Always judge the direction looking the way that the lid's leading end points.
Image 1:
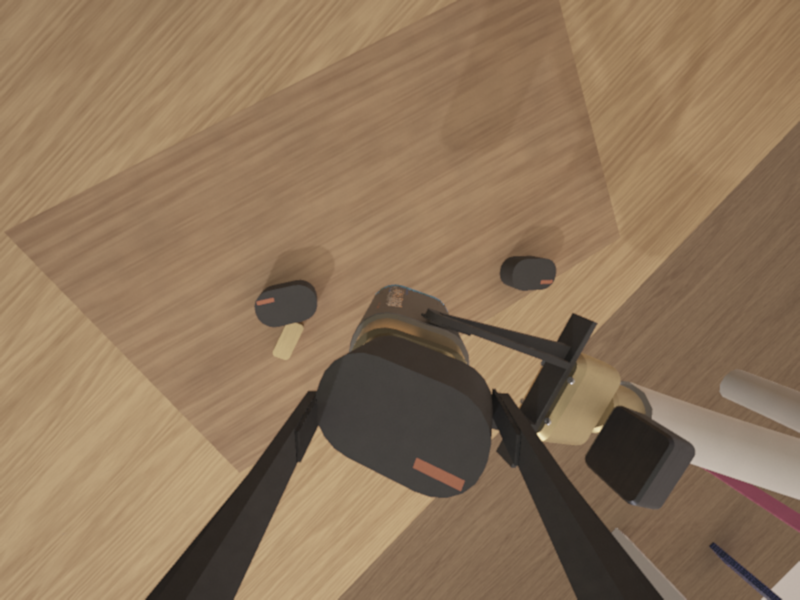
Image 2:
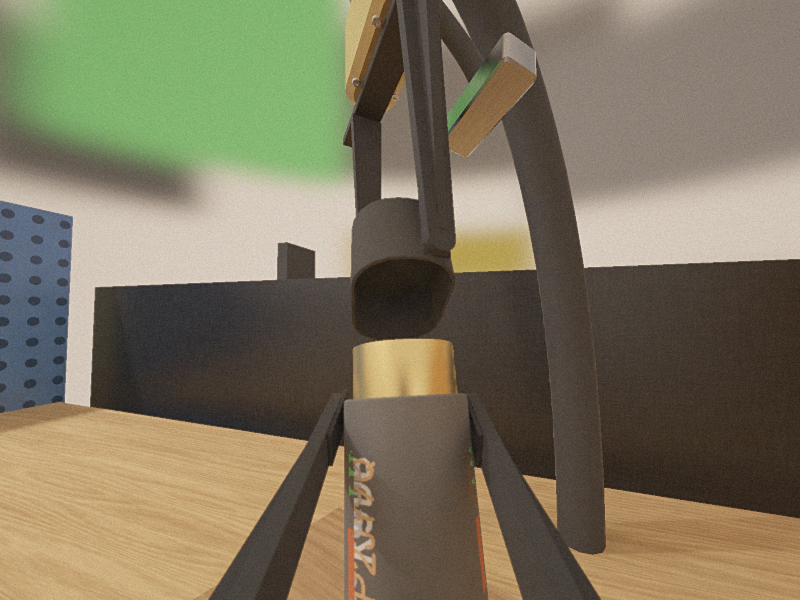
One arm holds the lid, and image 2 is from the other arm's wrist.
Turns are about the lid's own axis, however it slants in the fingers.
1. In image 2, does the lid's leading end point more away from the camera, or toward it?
Toward

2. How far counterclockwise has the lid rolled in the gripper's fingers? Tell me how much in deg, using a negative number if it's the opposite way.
-17

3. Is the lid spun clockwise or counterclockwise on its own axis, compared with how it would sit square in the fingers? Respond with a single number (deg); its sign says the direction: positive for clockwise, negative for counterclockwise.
17
